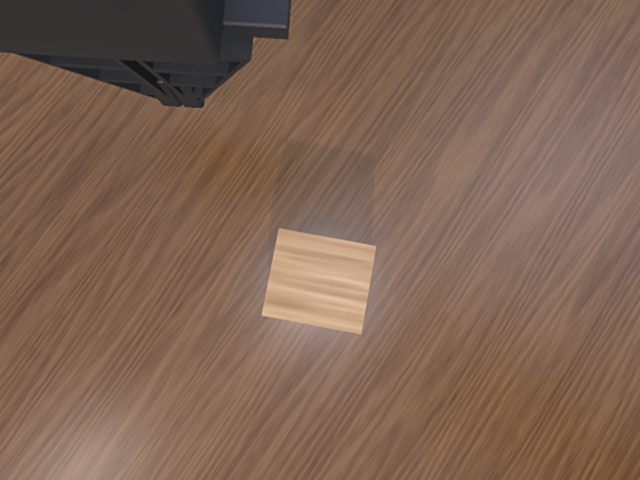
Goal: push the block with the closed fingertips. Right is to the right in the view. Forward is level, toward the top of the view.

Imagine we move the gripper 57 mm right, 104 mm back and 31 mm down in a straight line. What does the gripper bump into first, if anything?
The block
